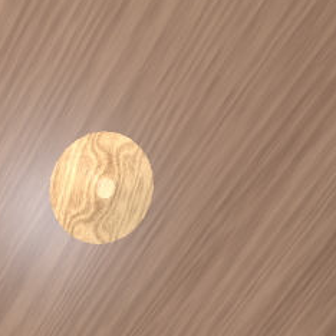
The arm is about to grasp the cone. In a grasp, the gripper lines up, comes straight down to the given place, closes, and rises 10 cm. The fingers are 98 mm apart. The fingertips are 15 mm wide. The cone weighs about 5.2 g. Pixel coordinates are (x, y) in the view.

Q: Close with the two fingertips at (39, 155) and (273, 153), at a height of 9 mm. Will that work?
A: No
